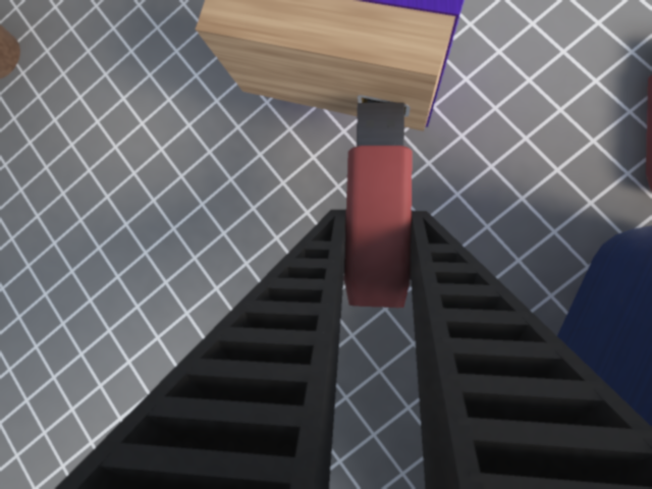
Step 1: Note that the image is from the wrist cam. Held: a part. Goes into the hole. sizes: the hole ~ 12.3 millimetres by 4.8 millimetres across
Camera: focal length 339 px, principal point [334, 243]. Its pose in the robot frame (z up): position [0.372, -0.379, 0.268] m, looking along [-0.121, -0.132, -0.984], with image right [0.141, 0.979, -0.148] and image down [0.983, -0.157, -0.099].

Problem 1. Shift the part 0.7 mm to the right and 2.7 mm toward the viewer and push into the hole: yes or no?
No. That move goes the wrong way. Tilt the part's back end 15 deg to the left, pivoting on its tip. Turn it 4 deg anticlockwise, as seen from its back end. Move the part 0.7 mm to the right and 2.7 mm away from the viewer. Then slide it straight in.

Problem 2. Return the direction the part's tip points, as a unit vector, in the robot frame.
[-0.98, 0.18, 0.01]

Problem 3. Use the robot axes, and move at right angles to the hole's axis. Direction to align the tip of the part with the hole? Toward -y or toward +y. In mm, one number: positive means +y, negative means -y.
0.3

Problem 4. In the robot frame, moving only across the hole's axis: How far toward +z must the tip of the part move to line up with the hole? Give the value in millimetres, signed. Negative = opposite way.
-2.8

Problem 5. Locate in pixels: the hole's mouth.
[383, 106]

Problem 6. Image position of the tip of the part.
[380, 106]

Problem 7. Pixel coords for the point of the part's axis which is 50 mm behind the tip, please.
[376, 299]

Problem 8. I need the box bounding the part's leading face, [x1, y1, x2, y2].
[357, 101, 404, 110]

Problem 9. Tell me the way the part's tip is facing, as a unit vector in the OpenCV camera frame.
[0.03, -1.00, 0.08]

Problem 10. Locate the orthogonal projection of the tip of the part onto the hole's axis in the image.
[381, 111]

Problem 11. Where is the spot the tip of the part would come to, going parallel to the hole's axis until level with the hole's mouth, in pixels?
[382, 100]

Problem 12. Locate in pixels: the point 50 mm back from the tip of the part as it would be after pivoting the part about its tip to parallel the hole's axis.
[325, 290]
